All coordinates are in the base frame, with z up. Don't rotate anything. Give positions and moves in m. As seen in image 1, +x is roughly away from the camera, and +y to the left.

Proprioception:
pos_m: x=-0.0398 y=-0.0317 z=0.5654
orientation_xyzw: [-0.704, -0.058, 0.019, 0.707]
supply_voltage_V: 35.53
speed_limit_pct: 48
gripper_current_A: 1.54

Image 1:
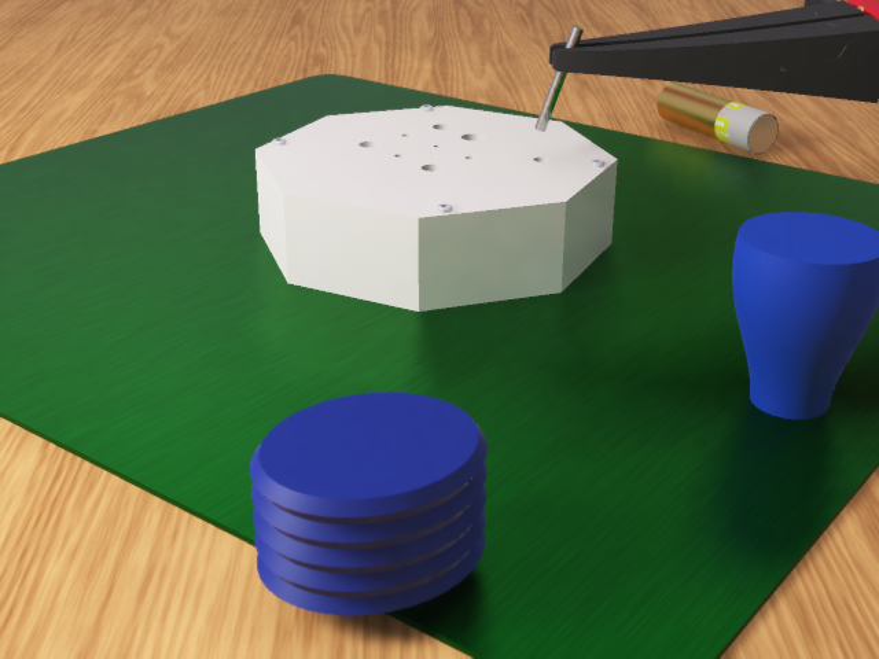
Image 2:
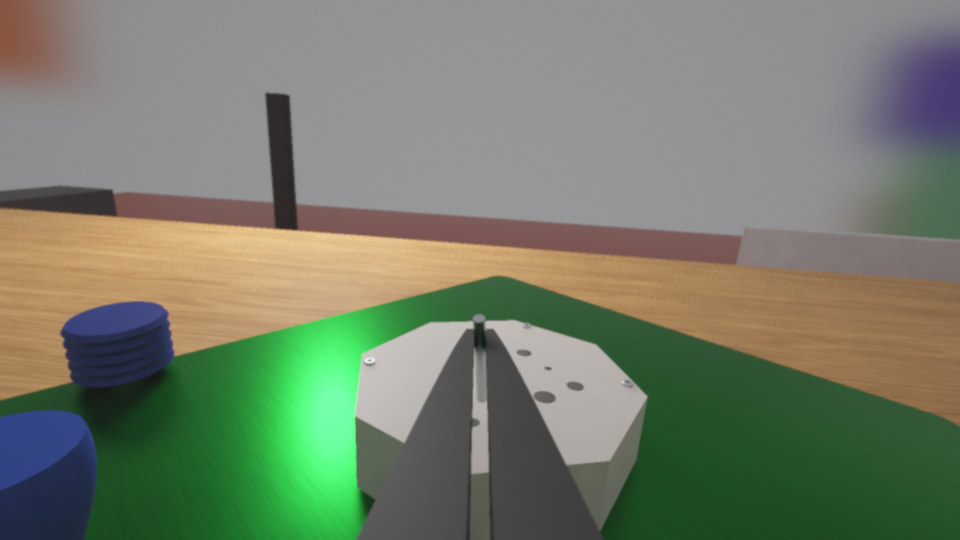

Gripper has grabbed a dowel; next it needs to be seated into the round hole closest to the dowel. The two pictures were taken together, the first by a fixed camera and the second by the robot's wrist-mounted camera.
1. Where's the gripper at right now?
x=-0.0398 y=-0.0317 z=0.5654

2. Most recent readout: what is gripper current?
1.54 A

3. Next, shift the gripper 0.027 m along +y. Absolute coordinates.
x=-0.0398 y=-0.0047 z=0.5654
